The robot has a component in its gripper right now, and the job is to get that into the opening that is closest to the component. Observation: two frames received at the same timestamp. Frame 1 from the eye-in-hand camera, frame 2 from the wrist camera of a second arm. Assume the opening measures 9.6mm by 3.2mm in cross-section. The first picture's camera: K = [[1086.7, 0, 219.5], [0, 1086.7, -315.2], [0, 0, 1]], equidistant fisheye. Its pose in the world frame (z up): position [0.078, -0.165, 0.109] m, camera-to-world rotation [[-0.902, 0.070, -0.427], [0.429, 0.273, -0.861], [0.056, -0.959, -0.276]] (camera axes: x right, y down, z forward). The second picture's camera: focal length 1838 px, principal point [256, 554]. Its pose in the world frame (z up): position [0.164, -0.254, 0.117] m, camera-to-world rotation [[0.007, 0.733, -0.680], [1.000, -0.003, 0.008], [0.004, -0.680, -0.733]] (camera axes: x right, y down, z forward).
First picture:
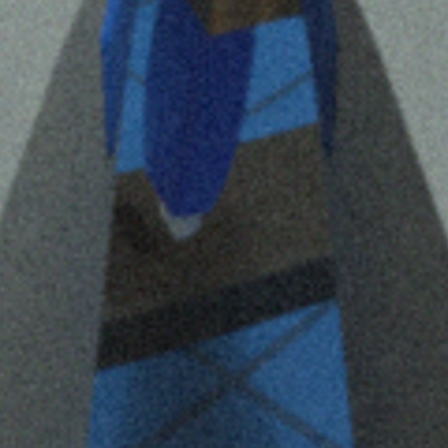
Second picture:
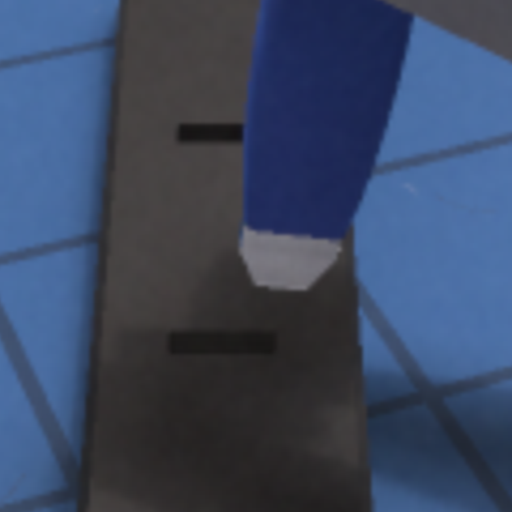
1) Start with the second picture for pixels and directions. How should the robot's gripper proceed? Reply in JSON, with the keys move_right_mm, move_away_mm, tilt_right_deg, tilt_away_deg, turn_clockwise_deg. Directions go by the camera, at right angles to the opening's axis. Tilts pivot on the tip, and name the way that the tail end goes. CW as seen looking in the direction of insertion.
{"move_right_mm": -5.1, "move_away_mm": -2.6, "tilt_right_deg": -9, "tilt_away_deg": 0, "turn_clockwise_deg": 0}

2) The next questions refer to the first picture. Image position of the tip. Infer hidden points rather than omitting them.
[172, 225]

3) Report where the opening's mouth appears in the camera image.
[136, 228]

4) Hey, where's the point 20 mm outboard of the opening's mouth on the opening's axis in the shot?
[138, 106]

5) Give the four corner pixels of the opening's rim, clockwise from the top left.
[110, 207], [134, 201], [163, 250], [138, 257]

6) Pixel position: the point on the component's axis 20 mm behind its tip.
[190, 114]

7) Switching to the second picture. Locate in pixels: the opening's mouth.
[221, 341]

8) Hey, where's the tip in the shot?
[280, 284]

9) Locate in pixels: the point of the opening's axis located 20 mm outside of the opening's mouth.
[219, 152]

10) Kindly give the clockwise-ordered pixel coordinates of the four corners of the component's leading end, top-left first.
[255, 277], [304, 283], [305, 291], [255, 285]

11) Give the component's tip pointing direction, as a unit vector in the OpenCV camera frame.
[-0.15, 0.68, 0.72]

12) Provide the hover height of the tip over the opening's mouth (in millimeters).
4

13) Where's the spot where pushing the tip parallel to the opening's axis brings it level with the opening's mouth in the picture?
[279, 323]

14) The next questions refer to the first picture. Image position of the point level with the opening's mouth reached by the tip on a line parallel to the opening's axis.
[171, 250]

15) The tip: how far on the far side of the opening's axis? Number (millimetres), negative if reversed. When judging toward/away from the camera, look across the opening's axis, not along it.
-4
